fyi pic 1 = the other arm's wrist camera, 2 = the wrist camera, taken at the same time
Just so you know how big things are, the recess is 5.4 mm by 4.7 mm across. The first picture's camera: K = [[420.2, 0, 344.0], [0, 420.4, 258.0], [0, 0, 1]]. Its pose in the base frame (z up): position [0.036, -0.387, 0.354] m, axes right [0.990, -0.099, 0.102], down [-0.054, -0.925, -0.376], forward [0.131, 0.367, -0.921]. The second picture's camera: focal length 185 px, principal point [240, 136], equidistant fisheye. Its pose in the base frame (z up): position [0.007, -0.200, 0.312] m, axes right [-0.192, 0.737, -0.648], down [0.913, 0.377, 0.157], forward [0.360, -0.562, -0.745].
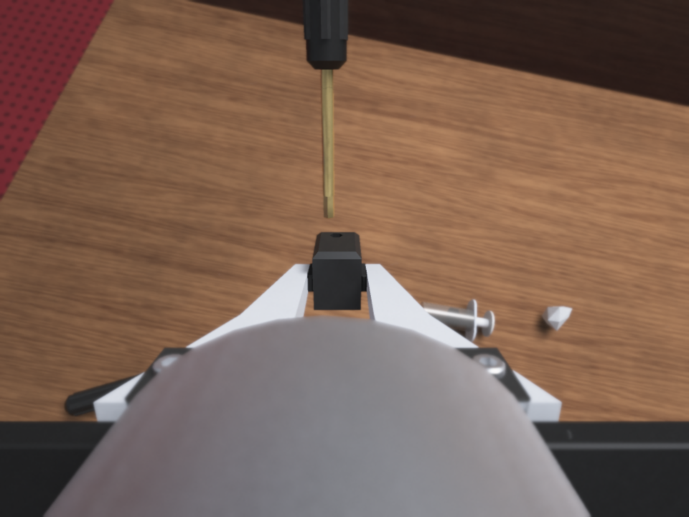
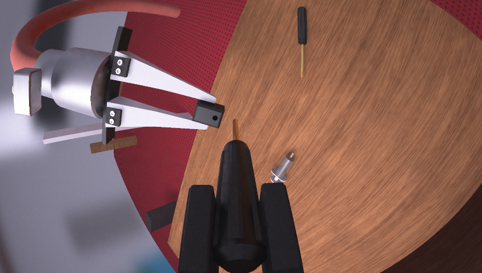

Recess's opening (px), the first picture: [336, 235]
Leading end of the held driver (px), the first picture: [329, 217]
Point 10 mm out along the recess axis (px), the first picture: [336, 211]
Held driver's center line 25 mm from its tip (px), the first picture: [328, 159]
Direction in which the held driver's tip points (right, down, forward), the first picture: [0.00, 0.91, 0.42]
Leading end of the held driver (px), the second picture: [235, 121]
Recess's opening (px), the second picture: [215, 118]
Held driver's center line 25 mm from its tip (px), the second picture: [235, 130]
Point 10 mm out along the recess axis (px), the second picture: [214, 121]
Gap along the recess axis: 0.22 cm
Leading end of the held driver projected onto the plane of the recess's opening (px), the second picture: [235, 120]
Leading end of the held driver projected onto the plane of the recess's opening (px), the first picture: [329, 221]
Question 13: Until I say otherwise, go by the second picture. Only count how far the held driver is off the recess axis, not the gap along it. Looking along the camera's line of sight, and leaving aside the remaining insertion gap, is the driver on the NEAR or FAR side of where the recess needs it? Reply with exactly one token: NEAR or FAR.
FAR
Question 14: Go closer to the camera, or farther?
Closer.
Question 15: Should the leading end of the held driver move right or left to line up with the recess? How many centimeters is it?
1.83 cm left
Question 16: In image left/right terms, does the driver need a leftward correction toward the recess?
Yes
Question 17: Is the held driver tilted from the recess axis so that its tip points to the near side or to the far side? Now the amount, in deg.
1 degree to the far side
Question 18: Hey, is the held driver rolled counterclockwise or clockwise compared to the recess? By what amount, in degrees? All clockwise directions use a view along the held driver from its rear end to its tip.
Can't tell exactly from this view: probably between 4 degrees clockwise and 39 degrees counterclockwise. A closer look or another angle would help.
